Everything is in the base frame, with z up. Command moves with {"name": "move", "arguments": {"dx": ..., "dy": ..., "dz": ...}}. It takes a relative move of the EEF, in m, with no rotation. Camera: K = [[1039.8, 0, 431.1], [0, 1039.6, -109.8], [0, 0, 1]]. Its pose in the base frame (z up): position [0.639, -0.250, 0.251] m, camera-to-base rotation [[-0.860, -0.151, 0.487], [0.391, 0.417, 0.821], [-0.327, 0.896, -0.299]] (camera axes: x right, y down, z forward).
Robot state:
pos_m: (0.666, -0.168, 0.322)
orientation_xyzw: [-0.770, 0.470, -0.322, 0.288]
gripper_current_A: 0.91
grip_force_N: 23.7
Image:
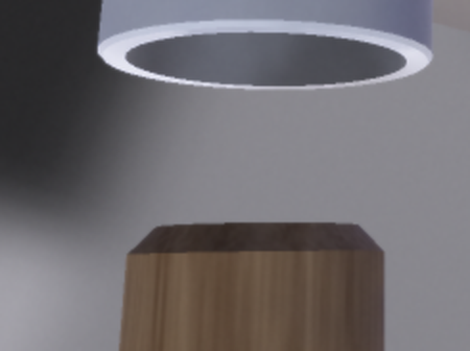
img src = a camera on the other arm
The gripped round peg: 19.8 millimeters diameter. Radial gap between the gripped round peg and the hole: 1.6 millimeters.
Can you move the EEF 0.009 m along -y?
{"name": "move", "arguments": {"dx": 0.000, "dy": -0.009, "dz": 0.000}}
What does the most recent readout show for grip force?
23.7 N
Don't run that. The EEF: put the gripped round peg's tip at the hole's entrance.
{"name": "move", "arguments": {"dx": 0.004, "dy": -0.001, "dz": -0.012}}
